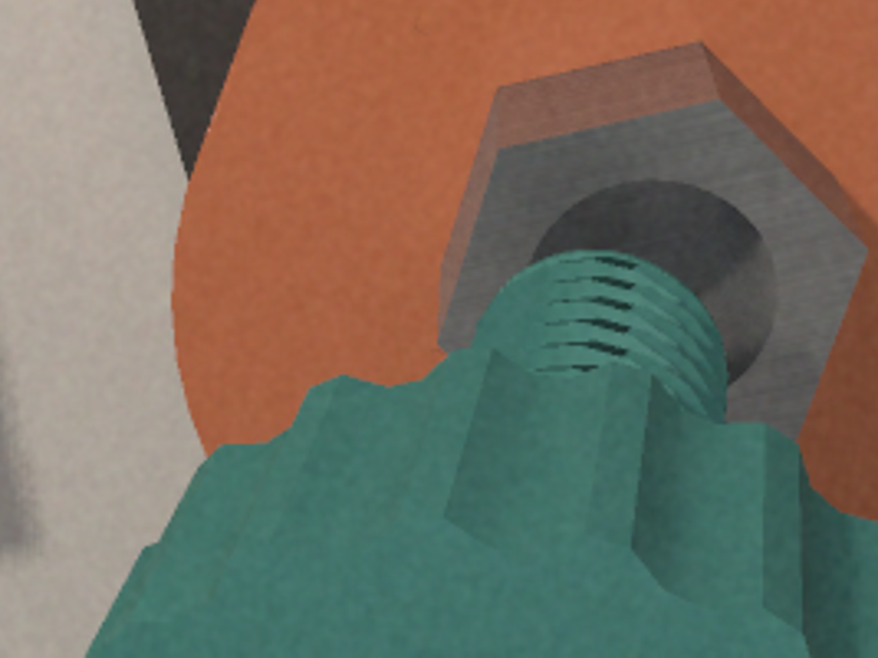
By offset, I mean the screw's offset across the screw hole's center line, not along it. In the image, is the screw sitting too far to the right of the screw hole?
No

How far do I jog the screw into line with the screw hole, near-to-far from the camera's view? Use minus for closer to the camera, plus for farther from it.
+2.4 mm

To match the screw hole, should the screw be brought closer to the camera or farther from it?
Farther

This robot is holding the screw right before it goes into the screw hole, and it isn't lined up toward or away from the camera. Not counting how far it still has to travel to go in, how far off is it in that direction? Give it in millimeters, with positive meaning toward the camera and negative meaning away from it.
+2.4 mm

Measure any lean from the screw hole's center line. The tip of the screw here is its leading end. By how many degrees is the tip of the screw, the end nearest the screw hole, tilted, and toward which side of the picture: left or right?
8.4° to the right
